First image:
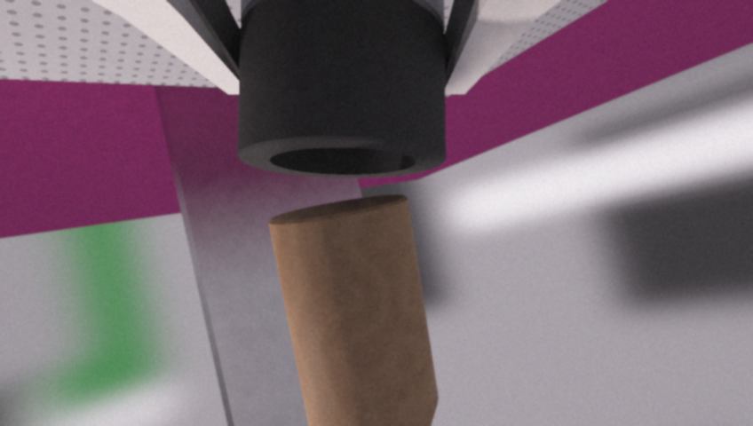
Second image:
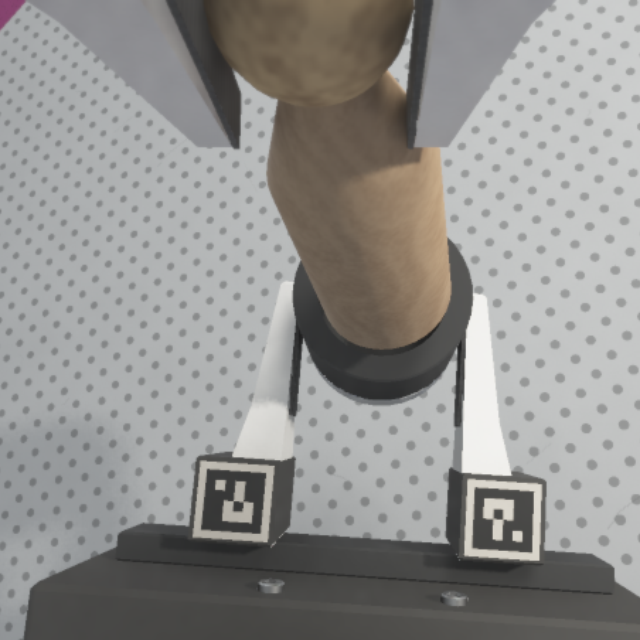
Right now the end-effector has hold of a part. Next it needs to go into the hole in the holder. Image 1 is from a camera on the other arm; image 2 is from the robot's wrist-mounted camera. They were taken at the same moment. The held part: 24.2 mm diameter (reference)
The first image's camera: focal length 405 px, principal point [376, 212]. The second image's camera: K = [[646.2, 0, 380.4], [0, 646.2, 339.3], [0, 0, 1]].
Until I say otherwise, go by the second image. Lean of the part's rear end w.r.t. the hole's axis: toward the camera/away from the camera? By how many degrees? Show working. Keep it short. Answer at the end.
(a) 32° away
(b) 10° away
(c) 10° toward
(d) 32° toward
Leading end at [386, 292]
50 mm back along its center line: [332, 83]
If it were straight, that would be at [395, 148]
The difference has a component of 69.0 px away from the camera
At about 7.59 px/mm, that's 69.0 / 7.59 = 9.1 mm
Its rear end leans asin(9.1 / 50) = 10° that way, so its leading end points toward the camera
So: b
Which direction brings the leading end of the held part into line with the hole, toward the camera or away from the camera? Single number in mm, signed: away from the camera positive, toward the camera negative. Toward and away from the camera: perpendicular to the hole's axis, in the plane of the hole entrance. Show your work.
The second image: leading end at [386, 292], hole at [383, 292]
The first image: leading end at [338, 206], hole at [343, 163]
Let g be the gap along the axis, d the offset away from the second image's camera, and s the offset to the right in the second image
s ≈ 0.7 mm
In the second image it looks 0.2 mm out along the axis: 0.32 g + 0.95 d - 0.01 s = 0.2
In the first image it looks 7.4 mm out along the axis: 0.98 g + 0.18 d + 0.02 s = 7.4
Solving: g = 8.0 mm, d = -2.5 mm
So: 2.5
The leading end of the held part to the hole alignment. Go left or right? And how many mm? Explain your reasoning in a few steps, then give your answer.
Leading end at [386, 292], hole at [383, 292]
Gap along the axis ≈ 8.0 mm
Pushed straight in, it lands at [385, 304]
Its miss has a component of 3.3 px right
Scale that way ≈ 4.99 px/mm
Offset = 3.3 / 4.99 = 0.7 mm
So: Left, 0.7 mm
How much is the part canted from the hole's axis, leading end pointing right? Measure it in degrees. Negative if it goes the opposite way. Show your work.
Leading end at [386, 292]
50 mm back along its center line: [332, 83]
If it were straight, that would be at [395, 148]
The difference has a component of 68.8 px left
At about 8.62 px/mm, that's 68.8 / 8.62 = 8.0 mm
Its rear end leans asin(8.0 / 50) = 9° that way, so its leading end points right
So: 9
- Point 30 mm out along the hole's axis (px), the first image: [343, 331]
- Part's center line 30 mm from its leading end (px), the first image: [366, 367]
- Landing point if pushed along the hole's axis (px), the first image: [338, 160]
